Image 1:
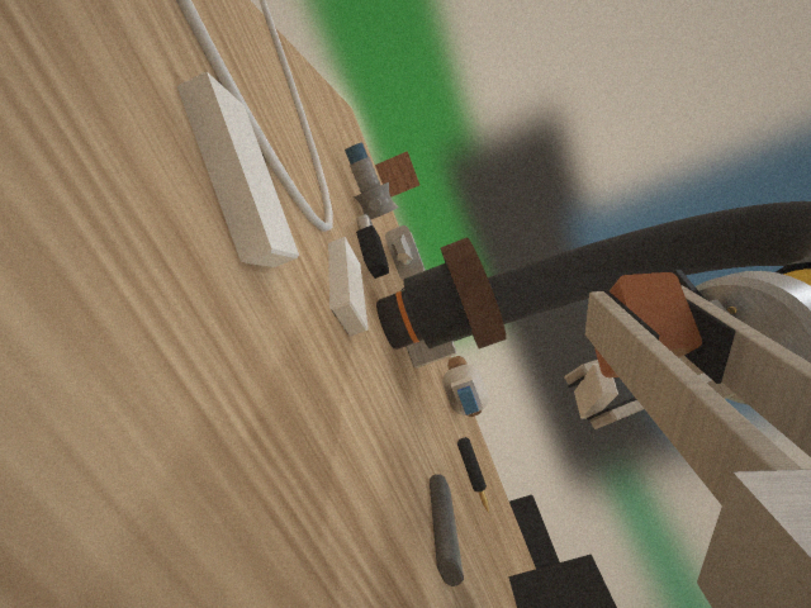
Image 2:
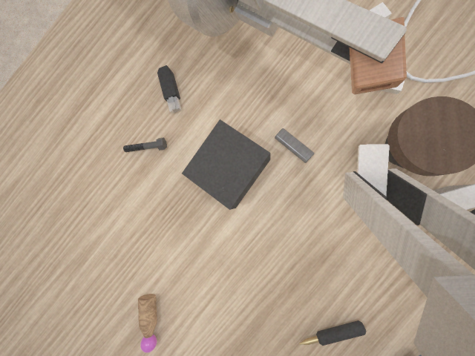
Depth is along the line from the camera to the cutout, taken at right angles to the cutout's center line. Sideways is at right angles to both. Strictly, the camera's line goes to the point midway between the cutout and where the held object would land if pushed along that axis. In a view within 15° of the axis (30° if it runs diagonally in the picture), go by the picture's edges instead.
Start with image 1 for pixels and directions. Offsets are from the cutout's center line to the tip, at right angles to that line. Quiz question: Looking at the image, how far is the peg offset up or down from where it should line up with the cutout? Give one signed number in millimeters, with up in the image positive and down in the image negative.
-3.7 mm
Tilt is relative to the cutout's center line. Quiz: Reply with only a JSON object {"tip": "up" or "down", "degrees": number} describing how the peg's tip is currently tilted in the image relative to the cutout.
{"tip": "up", "degrees": 6}
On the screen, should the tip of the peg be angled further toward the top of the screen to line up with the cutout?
No
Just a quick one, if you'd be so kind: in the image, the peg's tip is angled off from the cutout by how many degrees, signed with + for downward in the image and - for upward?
-6°
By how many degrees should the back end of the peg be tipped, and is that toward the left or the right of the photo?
2°, toward the left.
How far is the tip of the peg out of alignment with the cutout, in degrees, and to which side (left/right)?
2 degrees, left
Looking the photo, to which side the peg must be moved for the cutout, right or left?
Left
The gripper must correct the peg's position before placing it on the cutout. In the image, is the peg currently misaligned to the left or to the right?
To the right
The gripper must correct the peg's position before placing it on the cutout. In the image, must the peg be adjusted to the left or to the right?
To the left
